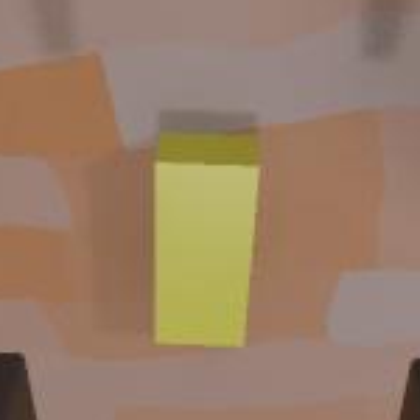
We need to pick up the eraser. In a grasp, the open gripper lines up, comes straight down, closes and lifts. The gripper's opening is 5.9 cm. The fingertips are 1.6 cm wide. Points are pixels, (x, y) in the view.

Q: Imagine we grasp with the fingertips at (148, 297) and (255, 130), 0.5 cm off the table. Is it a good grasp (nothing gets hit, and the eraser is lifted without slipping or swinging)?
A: No
